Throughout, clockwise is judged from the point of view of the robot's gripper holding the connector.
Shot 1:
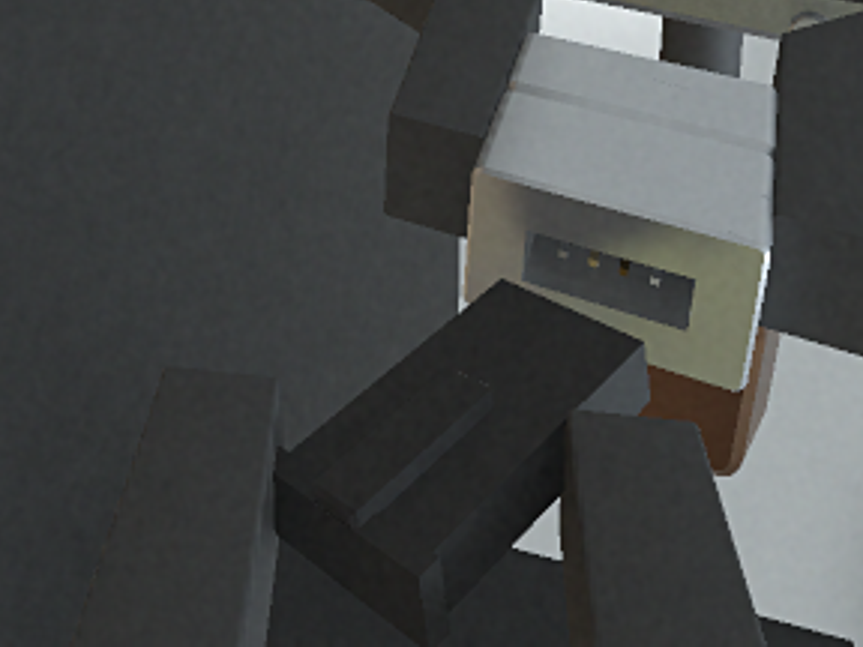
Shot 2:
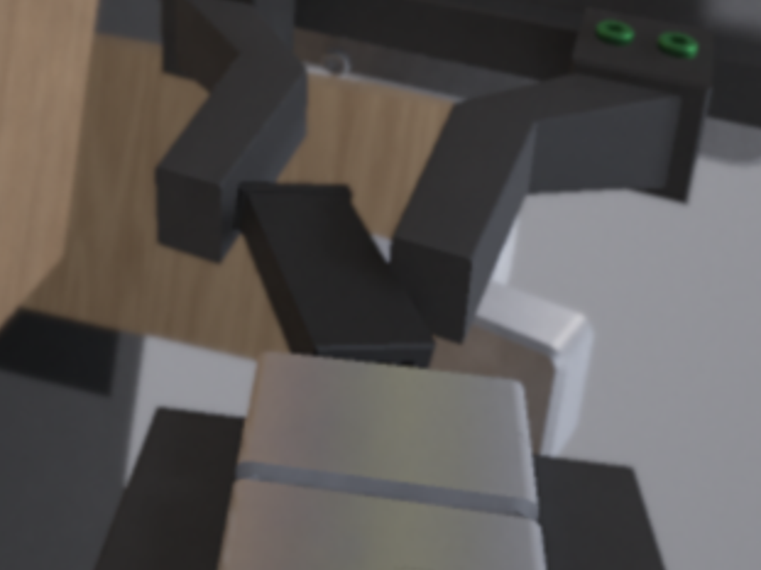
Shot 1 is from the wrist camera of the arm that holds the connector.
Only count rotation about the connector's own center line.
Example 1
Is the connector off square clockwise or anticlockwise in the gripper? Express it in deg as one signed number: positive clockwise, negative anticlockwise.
-10
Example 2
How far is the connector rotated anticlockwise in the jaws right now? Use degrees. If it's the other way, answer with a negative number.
10
